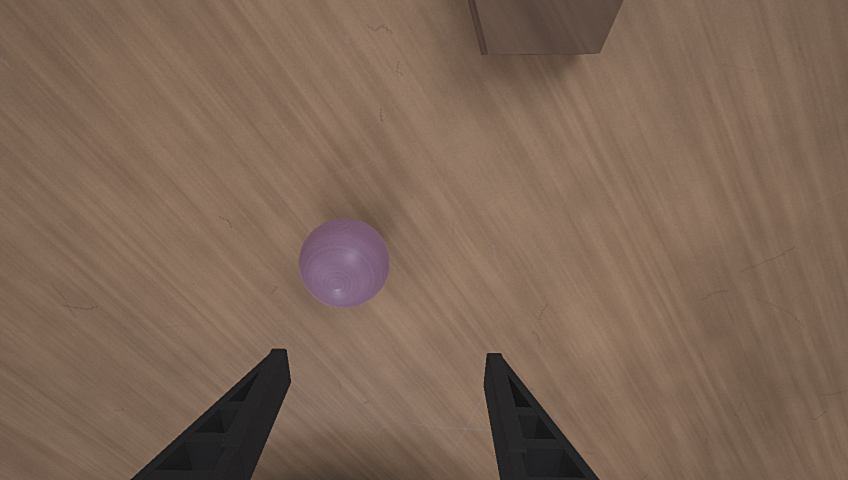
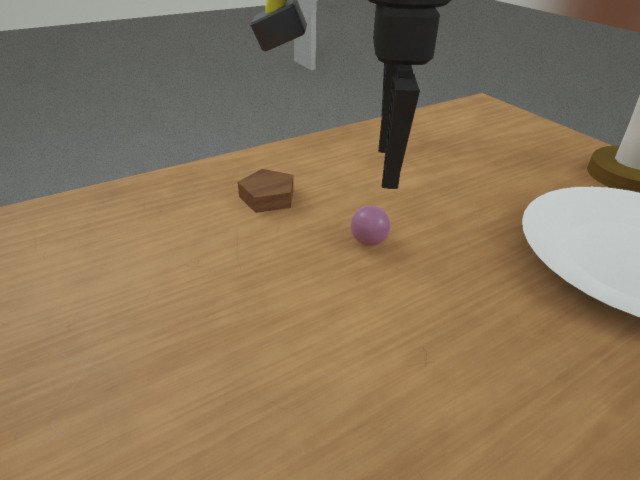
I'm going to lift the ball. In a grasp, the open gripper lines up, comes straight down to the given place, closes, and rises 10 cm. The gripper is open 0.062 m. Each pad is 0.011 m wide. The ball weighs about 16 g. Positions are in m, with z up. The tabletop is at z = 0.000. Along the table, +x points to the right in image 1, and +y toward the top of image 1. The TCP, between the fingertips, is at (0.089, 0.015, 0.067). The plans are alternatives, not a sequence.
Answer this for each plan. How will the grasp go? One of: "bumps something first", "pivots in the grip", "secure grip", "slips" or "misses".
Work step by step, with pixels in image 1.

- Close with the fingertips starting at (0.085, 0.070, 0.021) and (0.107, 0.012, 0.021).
Open fingertips: (382, 162) and (439, 298)
Their height above the table: 0.021 m
Way in: clear.
Between the pads: nothing. They close 0.008 m to the side of it.
Answer: misses

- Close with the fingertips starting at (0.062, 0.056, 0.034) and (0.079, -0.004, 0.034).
Open fingertips: (315, 211) and (370, 349)
Their height above the table: 0.034 m
Way in: clear.
The fingers overlap it by 0.003 m from their tips.
They meet a corner or a slope.
That's too steep for friction to hold.
Answer: slips
